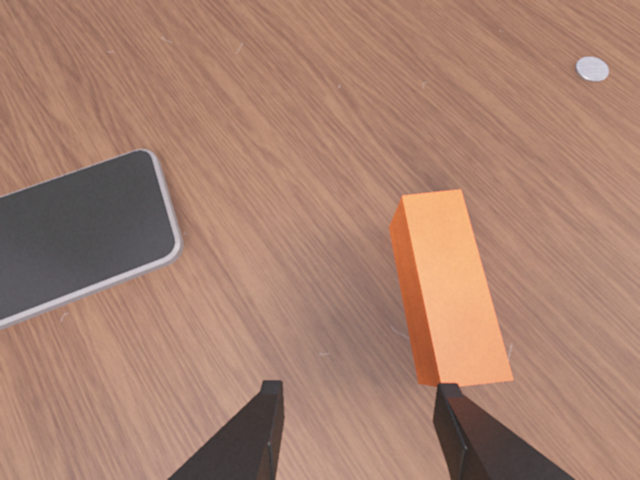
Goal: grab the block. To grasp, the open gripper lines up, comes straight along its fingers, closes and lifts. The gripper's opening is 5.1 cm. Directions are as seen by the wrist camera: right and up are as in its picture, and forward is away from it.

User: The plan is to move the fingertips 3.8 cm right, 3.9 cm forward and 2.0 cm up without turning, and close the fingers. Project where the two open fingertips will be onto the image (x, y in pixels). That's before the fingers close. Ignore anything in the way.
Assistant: (377, 316) and (491, 318)

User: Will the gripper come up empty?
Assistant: No
